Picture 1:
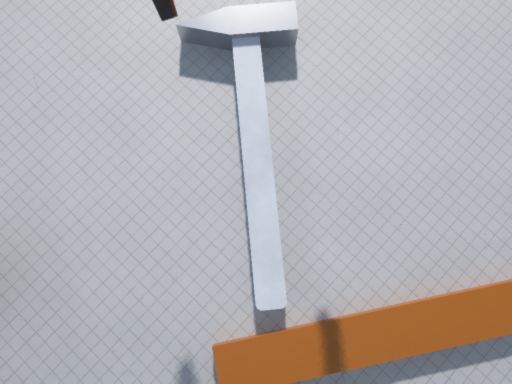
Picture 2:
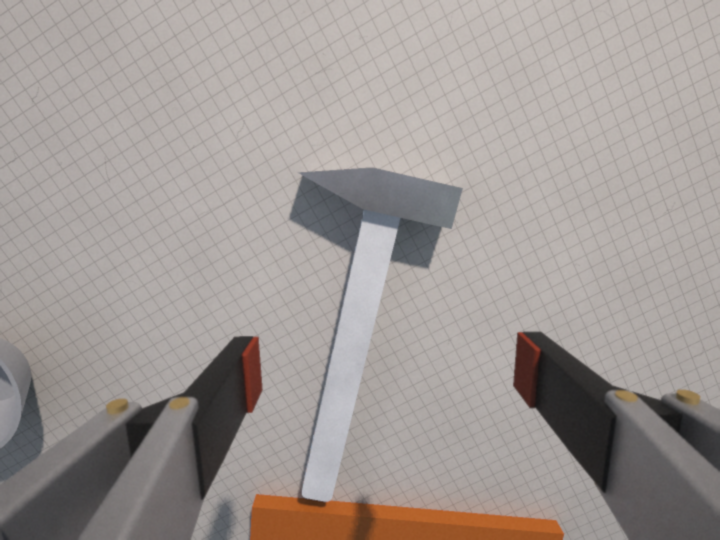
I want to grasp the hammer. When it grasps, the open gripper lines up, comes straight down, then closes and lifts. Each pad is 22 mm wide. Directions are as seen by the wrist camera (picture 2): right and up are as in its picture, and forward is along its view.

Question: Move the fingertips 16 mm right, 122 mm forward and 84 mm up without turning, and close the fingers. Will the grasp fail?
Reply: Yes
